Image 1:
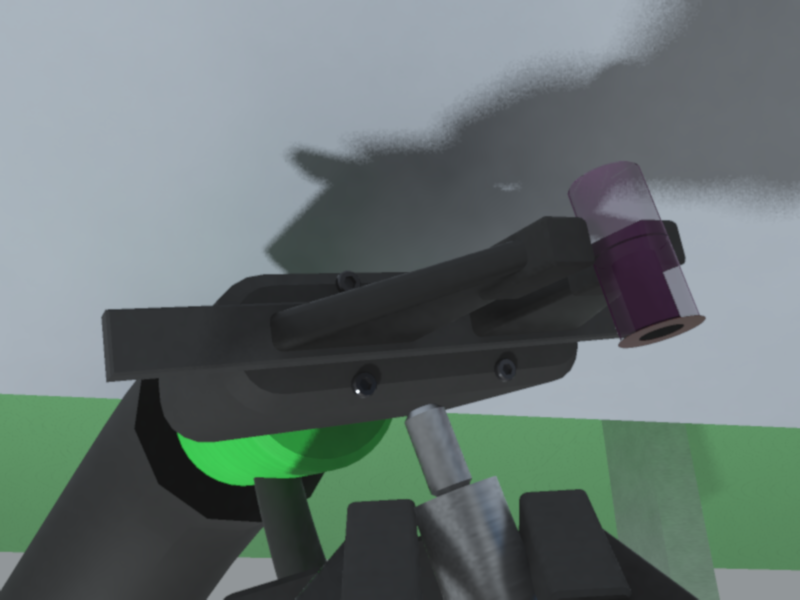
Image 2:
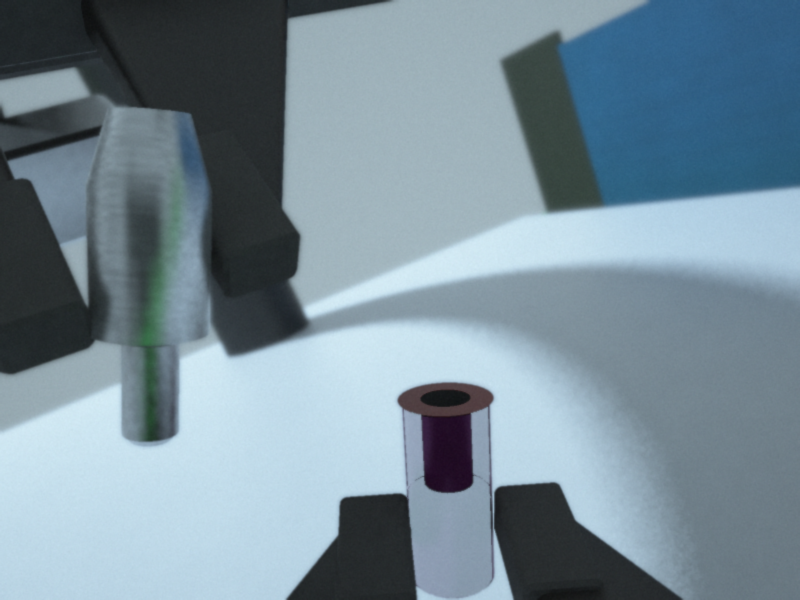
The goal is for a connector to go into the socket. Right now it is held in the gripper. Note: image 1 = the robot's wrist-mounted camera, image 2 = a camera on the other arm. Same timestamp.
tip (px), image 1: (422, 409)
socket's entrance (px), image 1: (661, 332)
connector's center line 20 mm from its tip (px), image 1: (481, 566)
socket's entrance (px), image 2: (445, 398)
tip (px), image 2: (150, 439)
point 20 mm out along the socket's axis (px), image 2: (438, 235)
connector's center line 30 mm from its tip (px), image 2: (150, 132)
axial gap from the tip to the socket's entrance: 3 mm
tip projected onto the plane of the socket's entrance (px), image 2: (154, 467)
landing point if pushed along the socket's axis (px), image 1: (416, 387)
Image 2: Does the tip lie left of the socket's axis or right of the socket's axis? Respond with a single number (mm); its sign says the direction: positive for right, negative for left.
-32
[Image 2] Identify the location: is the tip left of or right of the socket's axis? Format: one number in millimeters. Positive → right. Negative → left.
-32
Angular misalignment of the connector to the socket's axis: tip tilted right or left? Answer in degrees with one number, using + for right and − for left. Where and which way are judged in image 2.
-7
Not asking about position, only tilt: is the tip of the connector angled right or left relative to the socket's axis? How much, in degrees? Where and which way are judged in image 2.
left, 7°
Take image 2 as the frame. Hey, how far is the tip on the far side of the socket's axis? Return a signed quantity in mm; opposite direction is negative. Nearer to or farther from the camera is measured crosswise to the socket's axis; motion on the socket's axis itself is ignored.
-11
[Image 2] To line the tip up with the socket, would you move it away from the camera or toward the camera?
away
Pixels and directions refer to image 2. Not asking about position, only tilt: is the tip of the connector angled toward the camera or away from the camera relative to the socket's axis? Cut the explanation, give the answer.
toward
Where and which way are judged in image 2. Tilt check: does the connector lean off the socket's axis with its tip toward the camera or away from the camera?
toward
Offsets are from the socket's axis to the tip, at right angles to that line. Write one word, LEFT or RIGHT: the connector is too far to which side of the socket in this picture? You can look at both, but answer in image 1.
LEFT
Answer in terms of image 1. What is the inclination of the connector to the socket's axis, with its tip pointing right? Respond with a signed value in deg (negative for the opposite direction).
-6
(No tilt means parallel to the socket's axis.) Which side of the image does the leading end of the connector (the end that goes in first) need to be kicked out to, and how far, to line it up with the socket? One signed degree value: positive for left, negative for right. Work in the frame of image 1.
-6°
